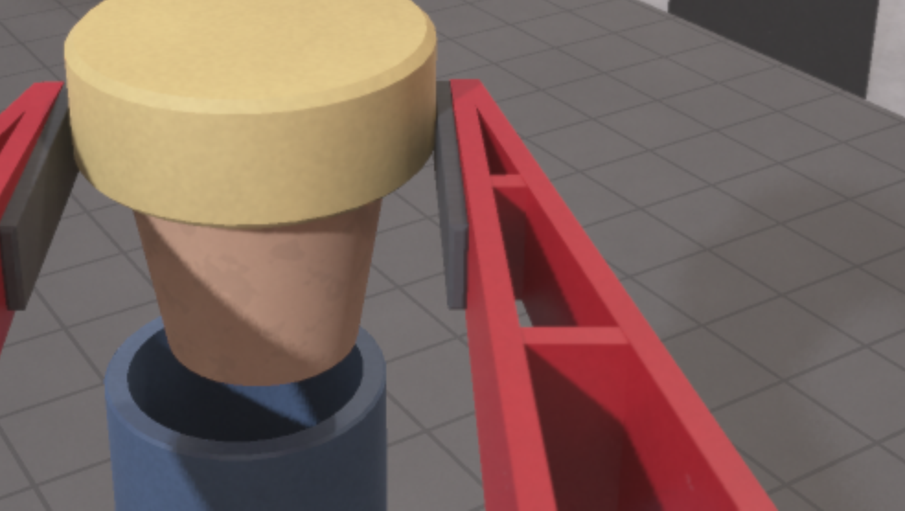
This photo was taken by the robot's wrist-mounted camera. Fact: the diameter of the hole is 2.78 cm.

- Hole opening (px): (245, 368)
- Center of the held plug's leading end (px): (263, 329)
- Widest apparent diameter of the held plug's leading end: 190 px
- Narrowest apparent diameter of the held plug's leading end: 106 px
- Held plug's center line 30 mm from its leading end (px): (253, 84)
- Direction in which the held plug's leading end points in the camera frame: [0.02, 0.92, 0.40]
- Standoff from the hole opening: 9.1 mm
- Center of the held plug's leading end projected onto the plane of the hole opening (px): (266, 397)
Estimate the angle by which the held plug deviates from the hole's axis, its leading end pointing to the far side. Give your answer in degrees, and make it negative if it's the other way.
+0.5
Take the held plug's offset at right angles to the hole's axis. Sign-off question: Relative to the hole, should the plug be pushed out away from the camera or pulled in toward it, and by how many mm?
Out away from the camera, 5.9 mm
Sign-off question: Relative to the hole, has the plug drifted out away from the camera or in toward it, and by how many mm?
In toward the camera, 5.9 mm
